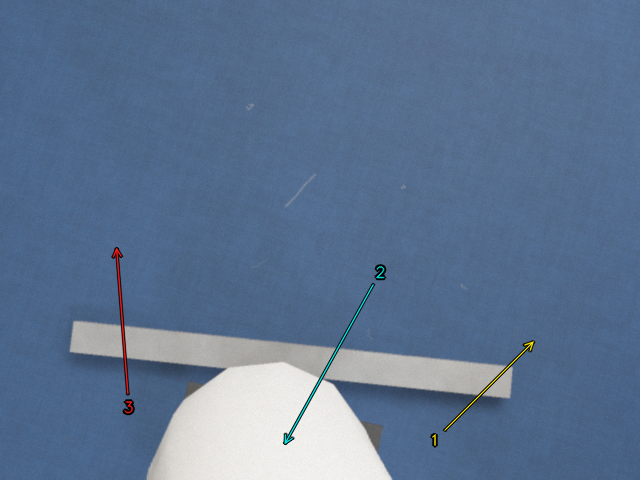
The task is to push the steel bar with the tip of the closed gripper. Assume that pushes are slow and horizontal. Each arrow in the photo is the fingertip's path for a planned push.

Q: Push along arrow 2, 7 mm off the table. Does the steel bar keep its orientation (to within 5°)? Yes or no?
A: No
